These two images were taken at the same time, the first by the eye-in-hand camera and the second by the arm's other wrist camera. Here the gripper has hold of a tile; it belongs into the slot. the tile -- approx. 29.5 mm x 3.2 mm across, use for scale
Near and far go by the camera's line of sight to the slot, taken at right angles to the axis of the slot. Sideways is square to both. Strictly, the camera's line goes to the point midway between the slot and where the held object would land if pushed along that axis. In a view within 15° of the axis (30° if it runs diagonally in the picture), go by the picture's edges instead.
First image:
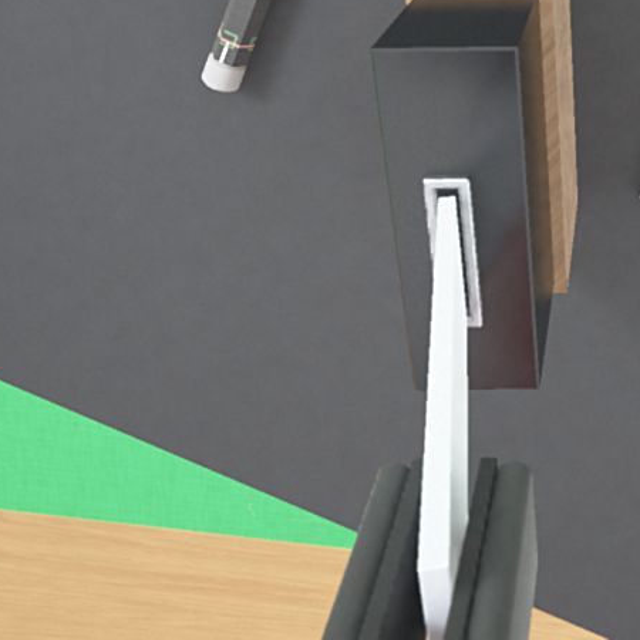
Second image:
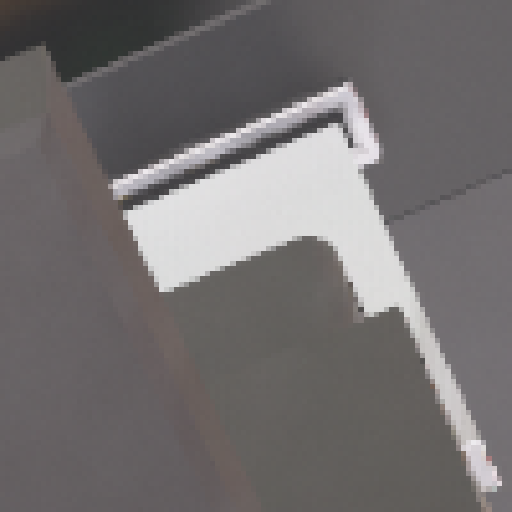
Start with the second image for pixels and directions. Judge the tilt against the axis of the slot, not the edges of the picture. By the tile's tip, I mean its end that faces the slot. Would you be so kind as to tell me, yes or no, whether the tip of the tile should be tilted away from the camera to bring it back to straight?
No
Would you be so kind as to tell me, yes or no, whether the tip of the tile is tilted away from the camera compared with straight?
Yes
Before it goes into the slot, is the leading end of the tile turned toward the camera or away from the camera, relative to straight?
away
